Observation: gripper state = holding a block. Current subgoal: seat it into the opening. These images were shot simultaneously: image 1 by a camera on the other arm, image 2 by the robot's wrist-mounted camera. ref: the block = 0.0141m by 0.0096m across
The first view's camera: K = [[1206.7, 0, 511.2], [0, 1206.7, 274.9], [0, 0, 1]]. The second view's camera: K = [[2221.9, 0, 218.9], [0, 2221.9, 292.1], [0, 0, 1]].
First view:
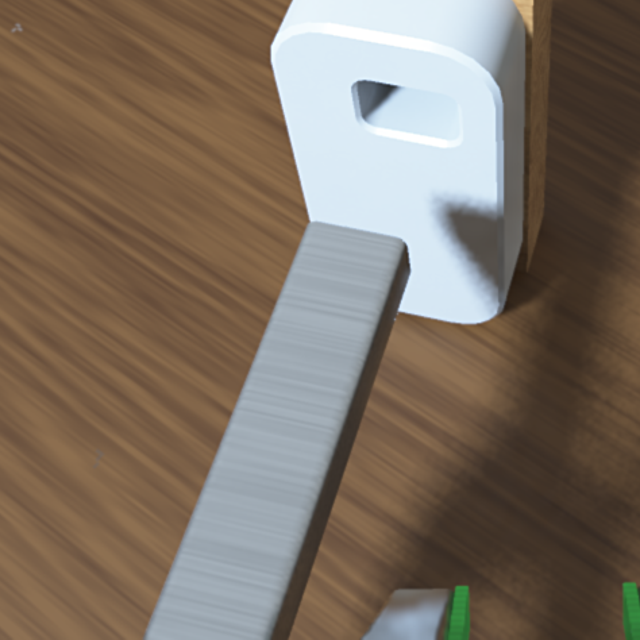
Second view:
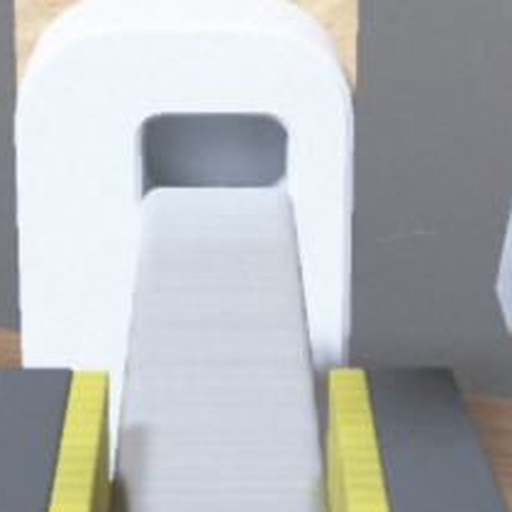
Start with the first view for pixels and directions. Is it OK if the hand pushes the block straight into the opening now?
Yes. It's lined up and straight, so guide it straight in.

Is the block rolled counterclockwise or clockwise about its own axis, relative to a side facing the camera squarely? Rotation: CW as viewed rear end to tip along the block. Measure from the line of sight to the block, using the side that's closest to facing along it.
Counterclockwise

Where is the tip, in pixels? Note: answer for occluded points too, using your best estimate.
x=360, y=247

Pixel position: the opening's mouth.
x=407, y=114

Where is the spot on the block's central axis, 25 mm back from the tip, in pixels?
x=301, y=408

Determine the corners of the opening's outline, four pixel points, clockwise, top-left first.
x=353, y=80, x=456, y=99, x=459, y=147, x=361, y=128

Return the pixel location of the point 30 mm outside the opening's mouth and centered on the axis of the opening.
x=345, y=281

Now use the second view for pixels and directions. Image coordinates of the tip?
x=218, y=236

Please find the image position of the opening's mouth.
x=215, y=170

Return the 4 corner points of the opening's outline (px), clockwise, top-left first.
x=140, y=118, x=289, y=118, x=288, y=220, x=141, y=220

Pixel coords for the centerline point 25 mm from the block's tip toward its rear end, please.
x=218, y=326

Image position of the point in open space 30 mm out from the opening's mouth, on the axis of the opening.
x=214, y=258

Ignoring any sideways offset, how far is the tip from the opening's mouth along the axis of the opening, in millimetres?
24.4 mm

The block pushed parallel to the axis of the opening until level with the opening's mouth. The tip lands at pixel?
x=218, y=167

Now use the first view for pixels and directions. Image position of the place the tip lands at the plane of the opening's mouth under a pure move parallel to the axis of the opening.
x=409, y=113
